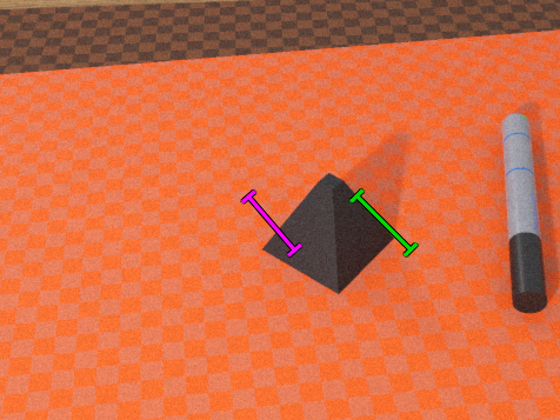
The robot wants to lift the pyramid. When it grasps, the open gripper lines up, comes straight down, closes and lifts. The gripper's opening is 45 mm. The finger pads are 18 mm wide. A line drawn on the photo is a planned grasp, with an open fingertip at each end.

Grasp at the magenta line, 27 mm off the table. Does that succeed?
No.
